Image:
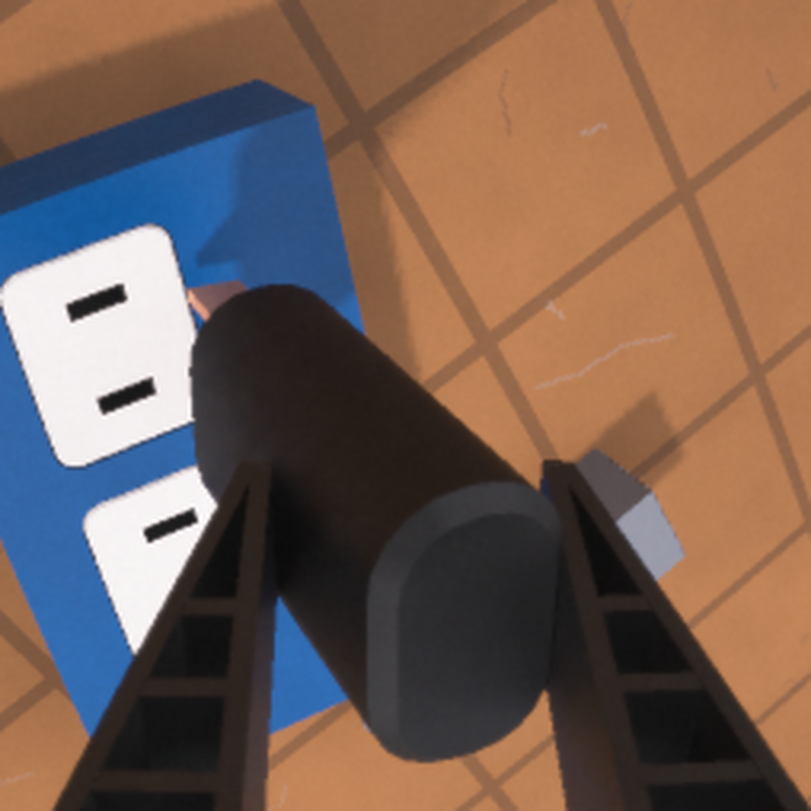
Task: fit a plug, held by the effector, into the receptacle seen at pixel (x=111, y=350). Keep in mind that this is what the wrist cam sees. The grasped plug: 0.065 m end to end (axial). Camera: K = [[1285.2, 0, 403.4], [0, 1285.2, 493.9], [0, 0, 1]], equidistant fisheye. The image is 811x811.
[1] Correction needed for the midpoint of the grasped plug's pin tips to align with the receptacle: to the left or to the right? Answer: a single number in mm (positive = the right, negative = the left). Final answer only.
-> -11.8
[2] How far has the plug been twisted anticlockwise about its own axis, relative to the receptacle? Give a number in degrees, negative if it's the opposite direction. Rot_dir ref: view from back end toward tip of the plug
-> -11.2
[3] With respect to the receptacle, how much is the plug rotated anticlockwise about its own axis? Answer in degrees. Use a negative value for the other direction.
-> -11.2
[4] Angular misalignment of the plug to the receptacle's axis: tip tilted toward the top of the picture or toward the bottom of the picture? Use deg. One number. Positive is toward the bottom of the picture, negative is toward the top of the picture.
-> -0.9
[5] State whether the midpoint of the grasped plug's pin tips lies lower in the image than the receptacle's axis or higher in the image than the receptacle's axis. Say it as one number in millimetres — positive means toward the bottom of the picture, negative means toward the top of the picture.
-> -0.4
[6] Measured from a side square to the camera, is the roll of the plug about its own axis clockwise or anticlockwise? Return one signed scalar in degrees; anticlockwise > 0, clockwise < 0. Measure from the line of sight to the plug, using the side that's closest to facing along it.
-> -33.5
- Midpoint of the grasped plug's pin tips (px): [215, 339]
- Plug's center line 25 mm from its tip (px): [291, 428]
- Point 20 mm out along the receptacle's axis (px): [157, 416]
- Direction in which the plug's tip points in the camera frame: [-0.43, -0.46, 0.78]
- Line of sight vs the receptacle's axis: 25.0 degrees
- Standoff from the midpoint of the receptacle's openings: 3.6 mm
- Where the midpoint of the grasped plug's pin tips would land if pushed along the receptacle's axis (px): [206, 329]
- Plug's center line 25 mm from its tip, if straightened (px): [292, 424]
